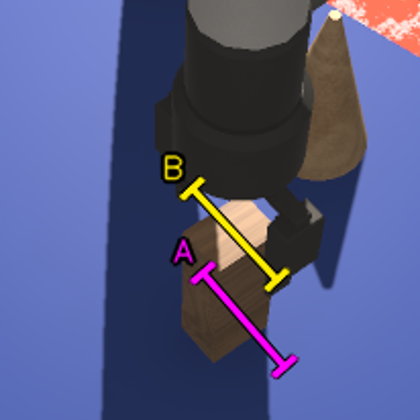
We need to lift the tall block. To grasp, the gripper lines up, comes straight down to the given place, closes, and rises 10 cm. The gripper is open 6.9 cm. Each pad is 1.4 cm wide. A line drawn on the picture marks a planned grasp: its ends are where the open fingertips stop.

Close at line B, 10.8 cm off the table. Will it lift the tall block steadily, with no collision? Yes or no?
No
